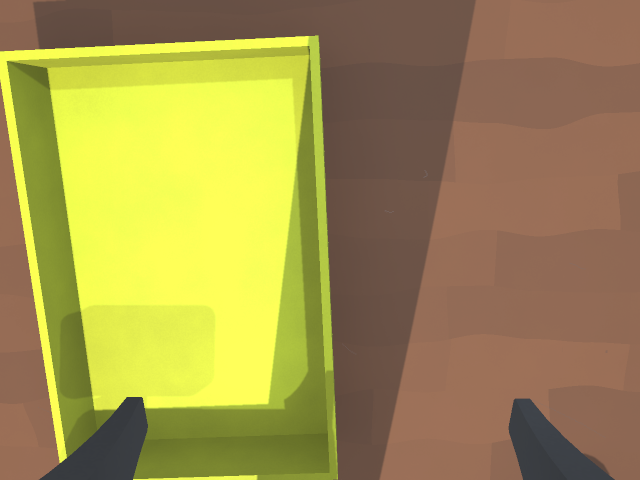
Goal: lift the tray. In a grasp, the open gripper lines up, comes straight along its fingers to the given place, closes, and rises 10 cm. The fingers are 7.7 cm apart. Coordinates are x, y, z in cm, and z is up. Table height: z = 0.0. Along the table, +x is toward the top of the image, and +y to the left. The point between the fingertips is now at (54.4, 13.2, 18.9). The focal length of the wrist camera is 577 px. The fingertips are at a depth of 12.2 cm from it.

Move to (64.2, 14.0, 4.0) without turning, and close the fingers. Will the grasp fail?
Yes
